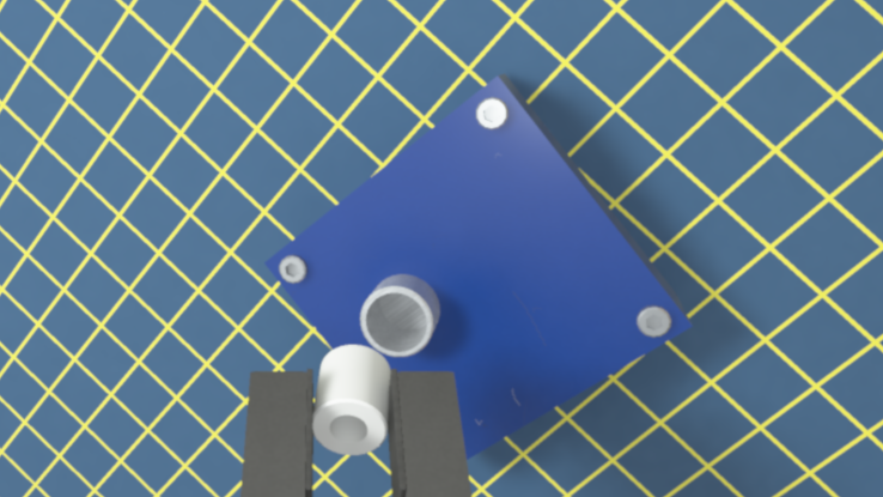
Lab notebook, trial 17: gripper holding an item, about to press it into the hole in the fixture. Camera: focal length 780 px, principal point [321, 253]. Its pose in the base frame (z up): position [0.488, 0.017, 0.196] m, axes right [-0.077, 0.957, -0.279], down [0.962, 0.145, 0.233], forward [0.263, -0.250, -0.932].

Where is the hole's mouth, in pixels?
[396, 322]
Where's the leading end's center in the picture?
[355, 372]
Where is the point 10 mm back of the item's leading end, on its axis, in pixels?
[351, 409]
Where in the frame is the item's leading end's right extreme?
[390, 373]
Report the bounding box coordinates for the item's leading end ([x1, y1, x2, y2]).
[320, 344, 390, 399]
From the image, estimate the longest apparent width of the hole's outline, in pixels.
62 px
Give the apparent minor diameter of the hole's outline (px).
57 px
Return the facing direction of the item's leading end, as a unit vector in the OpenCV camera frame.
[0.11, -0.53, 0.84]
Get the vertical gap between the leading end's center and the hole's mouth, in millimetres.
26.7 mm
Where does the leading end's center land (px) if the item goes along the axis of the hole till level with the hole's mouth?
[384, 327]
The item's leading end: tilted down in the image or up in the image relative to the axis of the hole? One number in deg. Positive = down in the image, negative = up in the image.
-18
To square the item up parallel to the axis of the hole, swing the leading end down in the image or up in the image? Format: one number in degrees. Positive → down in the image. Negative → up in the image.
+18
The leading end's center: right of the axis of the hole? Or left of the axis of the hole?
Left
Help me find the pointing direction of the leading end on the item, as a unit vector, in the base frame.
[-0.29, -0.18, -0.94]
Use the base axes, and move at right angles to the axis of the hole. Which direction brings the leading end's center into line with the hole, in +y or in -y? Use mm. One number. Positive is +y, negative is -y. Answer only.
+2.4
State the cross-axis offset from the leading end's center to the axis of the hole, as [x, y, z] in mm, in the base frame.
[-1.5, 2.4, 0.0]
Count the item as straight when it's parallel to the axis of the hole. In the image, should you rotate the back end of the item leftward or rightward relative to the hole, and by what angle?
Leftward, 9°
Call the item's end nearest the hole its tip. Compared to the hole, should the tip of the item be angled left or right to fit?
Right.
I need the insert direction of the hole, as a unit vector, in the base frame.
[0.00, 0.00, -1.00]
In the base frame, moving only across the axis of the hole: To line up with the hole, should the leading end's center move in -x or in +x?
-x
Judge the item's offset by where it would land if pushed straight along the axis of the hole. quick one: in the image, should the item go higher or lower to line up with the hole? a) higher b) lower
a
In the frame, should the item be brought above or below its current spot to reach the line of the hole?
Above
